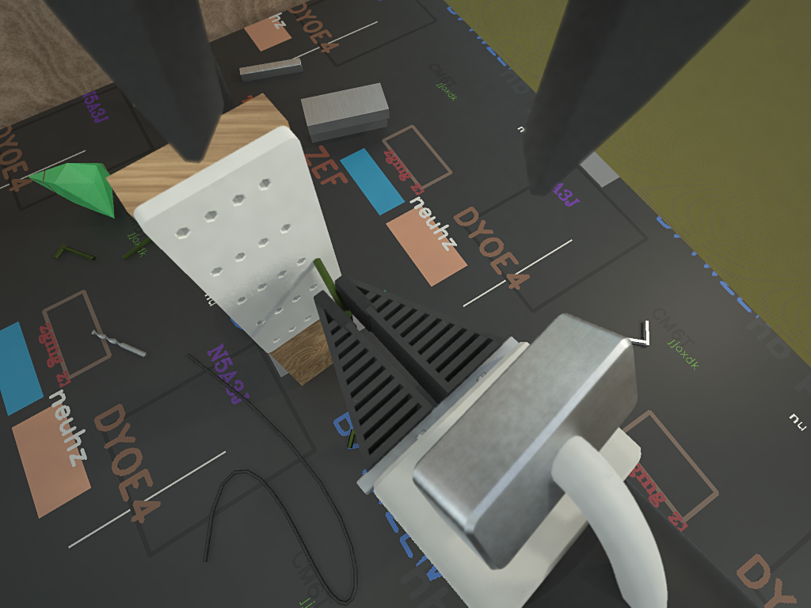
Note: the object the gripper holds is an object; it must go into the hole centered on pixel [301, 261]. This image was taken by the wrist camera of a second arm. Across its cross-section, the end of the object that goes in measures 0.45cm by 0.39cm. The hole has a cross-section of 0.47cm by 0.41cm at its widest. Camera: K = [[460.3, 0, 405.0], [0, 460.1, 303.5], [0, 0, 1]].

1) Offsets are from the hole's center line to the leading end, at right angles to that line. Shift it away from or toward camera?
Toward

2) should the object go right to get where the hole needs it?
no

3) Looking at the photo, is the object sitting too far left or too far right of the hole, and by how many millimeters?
Too far right, 6 mm

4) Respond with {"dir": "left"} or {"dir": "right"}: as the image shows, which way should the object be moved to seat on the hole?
{"dir": "left"}

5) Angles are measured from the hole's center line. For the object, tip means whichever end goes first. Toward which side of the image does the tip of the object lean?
Right

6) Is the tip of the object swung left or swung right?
It's swung right.
